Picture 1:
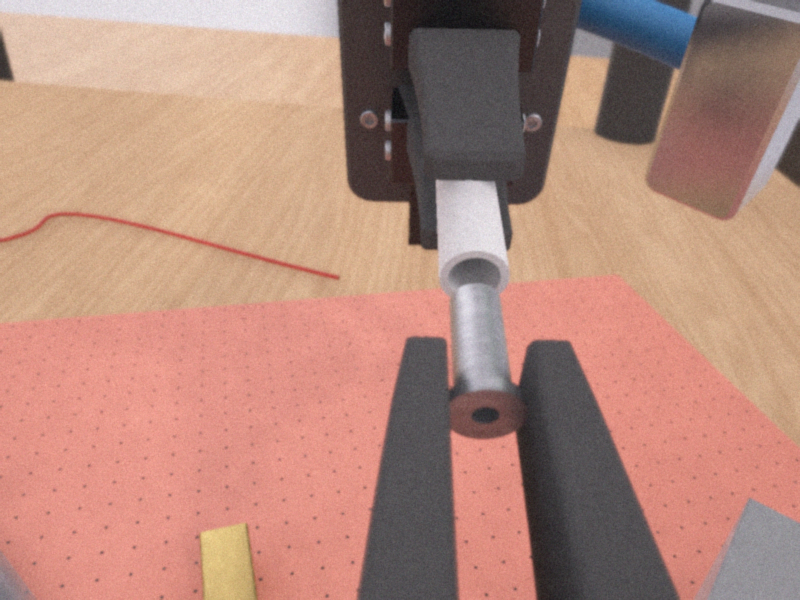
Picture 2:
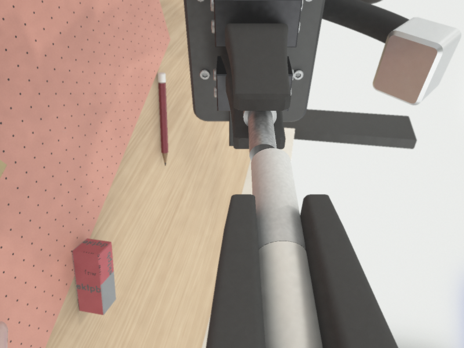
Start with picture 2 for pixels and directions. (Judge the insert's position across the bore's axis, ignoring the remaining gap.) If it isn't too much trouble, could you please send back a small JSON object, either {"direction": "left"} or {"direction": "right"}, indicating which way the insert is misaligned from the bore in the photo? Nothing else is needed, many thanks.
{"direction": "left"}

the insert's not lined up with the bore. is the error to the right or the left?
to the left
